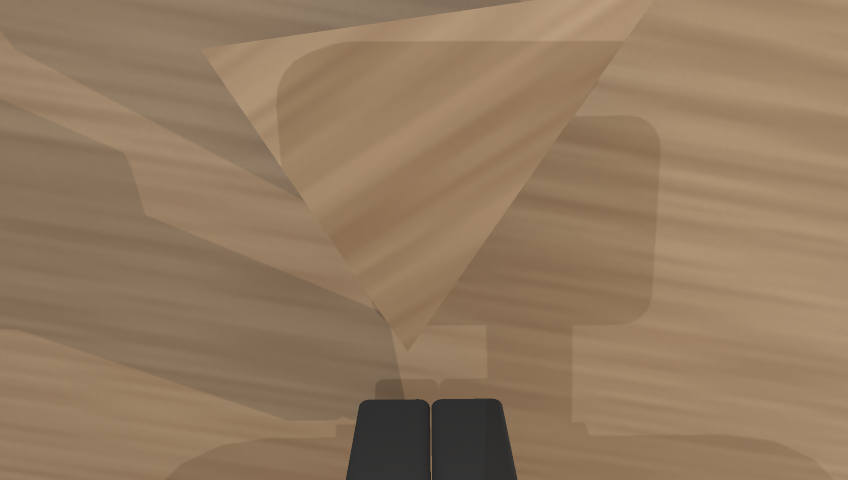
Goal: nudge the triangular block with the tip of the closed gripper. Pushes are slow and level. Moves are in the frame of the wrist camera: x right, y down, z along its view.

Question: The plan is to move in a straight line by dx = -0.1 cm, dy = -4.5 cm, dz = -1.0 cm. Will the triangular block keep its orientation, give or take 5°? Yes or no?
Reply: No
